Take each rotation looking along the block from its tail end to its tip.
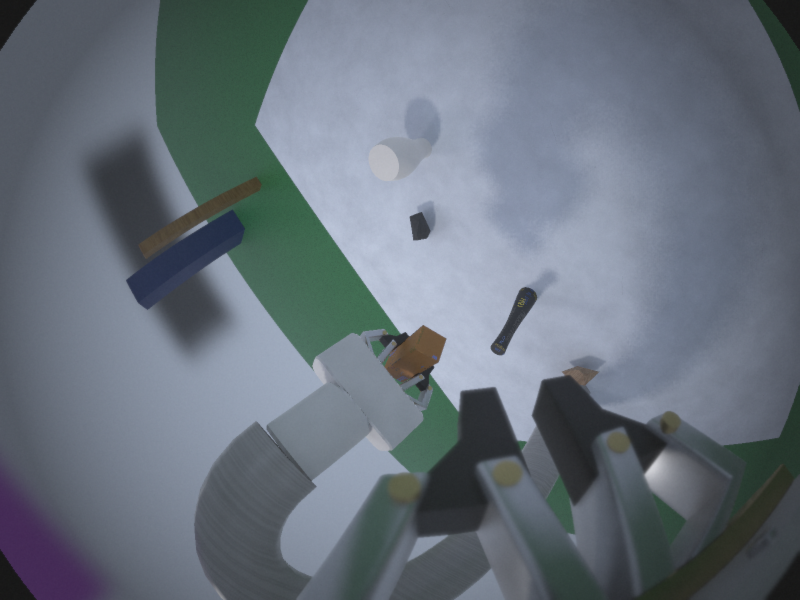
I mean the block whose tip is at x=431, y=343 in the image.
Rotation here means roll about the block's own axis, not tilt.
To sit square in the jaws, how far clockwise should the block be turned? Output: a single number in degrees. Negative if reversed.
-25

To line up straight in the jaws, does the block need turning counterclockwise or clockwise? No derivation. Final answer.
Counterclockwise
